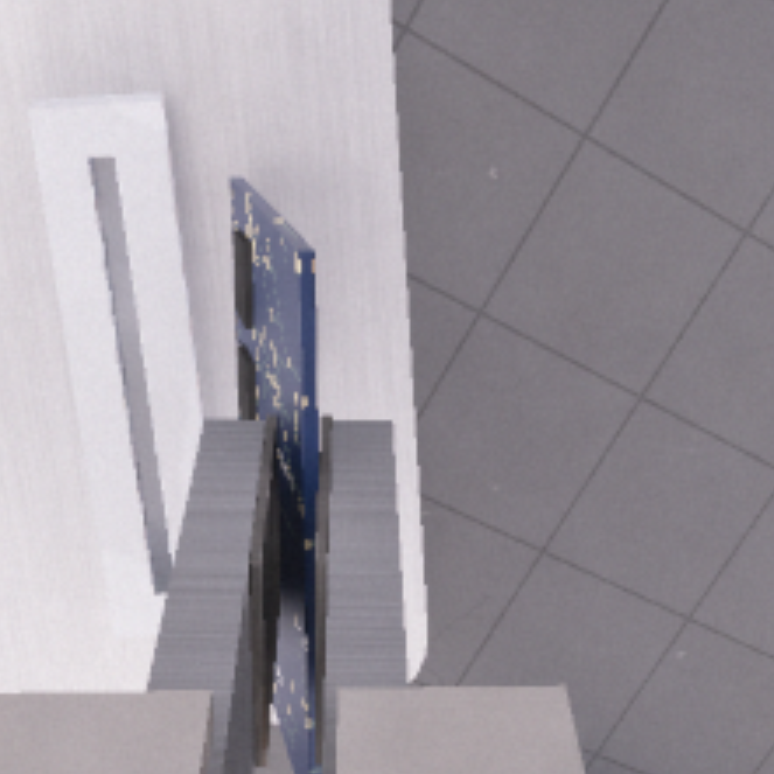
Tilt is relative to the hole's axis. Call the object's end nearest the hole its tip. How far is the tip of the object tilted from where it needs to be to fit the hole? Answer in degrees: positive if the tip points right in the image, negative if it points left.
-6°
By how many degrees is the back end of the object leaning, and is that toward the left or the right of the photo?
6°, toward the right.
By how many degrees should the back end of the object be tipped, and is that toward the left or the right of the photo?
6°, toward the left.
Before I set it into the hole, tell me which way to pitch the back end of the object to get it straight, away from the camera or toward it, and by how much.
Away from the camera by 5°
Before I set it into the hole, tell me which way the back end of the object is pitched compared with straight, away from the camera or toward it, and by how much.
Toward the camera by 5°
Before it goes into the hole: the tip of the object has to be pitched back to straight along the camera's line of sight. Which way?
Toward the lens
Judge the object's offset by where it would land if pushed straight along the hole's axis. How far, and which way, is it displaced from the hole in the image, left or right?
13.8 mm right
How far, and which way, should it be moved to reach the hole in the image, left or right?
13.8 mm left
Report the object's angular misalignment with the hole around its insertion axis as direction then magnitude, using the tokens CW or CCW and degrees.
CW 4
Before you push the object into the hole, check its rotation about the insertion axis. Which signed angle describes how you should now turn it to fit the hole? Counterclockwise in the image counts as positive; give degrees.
+4°
